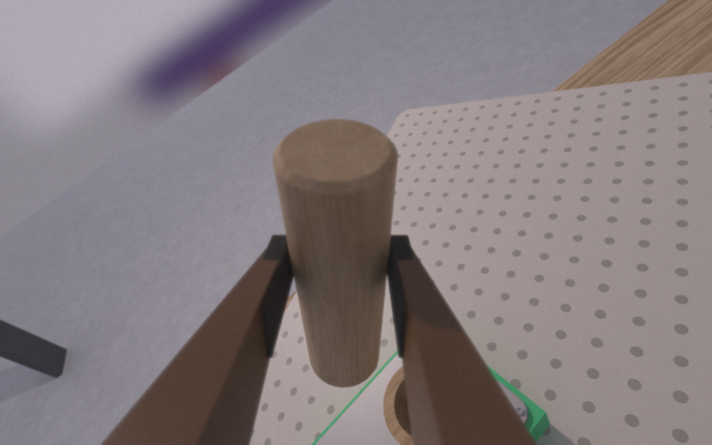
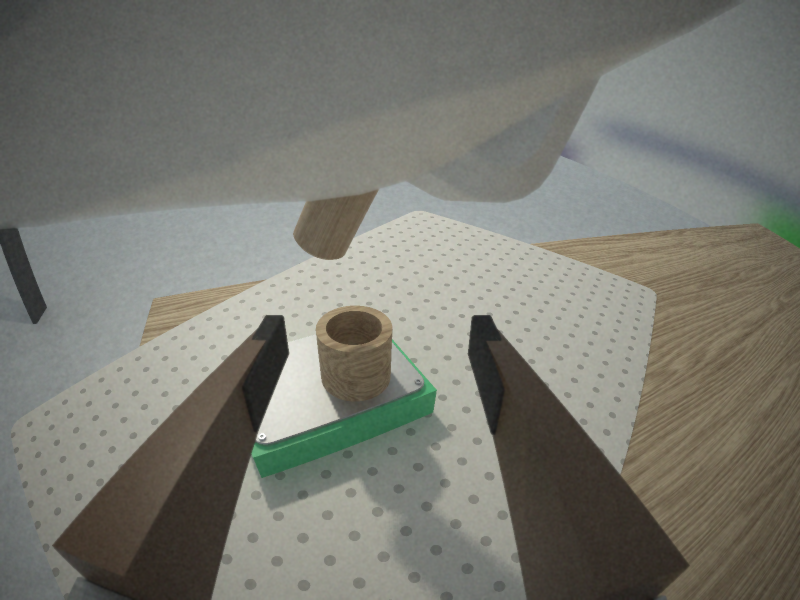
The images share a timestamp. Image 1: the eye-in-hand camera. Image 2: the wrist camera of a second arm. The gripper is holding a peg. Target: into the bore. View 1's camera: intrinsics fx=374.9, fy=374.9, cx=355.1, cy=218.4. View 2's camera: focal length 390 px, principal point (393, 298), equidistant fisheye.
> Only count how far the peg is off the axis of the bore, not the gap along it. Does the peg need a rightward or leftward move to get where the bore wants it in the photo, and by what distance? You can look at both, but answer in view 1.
Rightward, 22 mm
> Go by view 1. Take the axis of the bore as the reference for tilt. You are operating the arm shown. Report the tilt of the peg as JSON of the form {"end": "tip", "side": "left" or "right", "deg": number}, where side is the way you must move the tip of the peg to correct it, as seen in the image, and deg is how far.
{"end": "tip", "side": "right", "deg": 25.4}
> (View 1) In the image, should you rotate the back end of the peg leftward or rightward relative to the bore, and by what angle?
Leftward, 25.4°
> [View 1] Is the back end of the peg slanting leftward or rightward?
It slants rightward.
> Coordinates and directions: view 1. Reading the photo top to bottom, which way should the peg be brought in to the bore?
Toward the bottom
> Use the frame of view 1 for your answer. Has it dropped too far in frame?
No
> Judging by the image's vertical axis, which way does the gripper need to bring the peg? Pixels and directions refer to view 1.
Down
